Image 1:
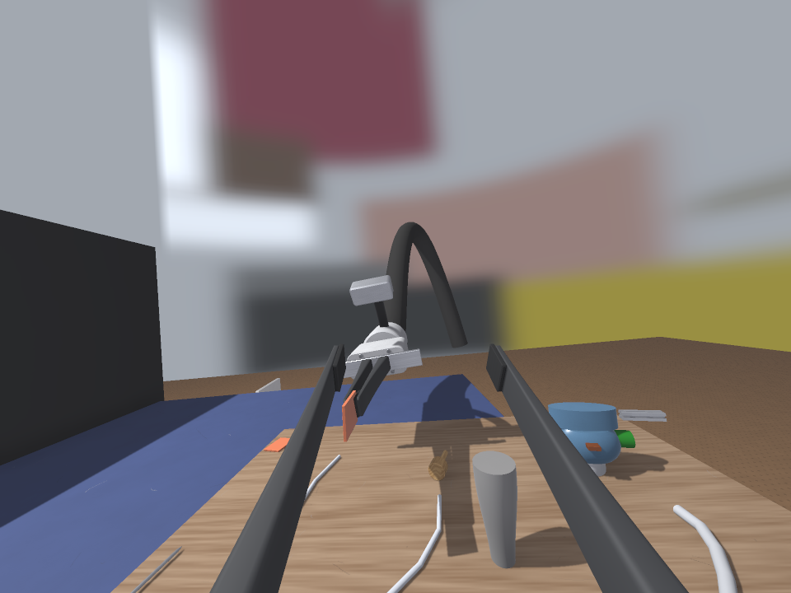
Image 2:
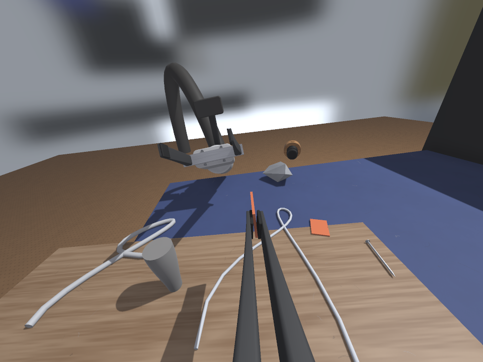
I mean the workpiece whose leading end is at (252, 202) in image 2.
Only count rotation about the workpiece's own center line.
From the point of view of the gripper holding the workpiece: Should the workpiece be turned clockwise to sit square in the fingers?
yes
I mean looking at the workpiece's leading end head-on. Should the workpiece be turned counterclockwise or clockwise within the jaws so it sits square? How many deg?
counterclockwise, 7°
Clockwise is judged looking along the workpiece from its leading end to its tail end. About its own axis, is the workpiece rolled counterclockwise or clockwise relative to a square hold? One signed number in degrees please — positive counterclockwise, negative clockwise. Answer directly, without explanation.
-7
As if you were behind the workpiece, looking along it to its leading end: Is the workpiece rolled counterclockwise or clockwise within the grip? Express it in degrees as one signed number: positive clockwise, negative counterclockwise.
-7
